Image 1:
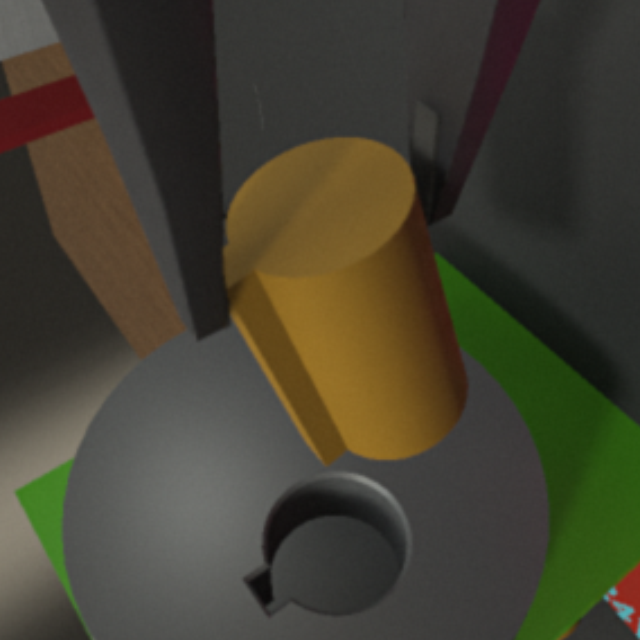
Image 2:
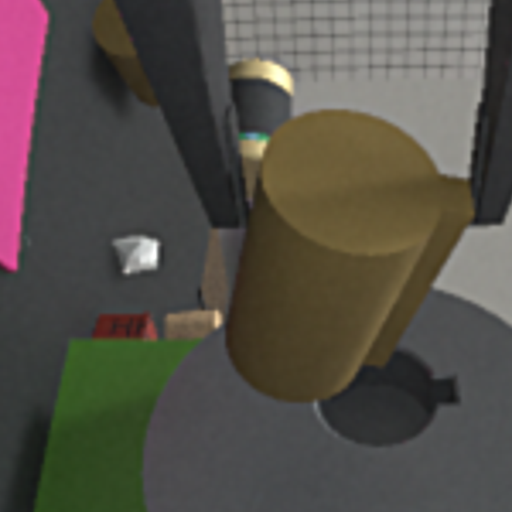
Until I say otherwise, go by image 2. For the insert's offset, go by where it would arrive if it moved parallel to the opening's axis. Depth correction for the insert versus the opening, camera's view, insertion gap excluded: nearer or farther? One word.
farther
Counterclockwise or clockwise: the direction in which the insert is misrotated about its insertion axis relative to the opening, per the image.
clockwise
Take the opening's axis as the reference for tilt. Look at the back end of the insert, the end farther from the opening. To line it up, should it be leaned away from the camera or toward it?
Away
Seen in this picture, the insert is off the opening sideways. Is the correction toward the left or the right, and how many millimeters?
Toward the right, 19.0 mm
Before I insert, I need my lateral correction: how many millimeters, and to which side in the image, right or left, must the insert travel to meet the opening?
19.0 mm, right
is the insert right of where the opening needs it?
no
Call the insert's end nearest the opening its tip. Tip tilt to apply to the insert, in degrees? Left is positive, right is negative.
-13.9°
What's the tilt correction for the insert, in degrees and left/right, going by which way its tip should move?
13.9° right
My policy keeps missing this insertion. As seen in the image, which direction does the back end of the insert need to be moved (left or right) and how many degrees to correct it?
Left, 13.9 degrees
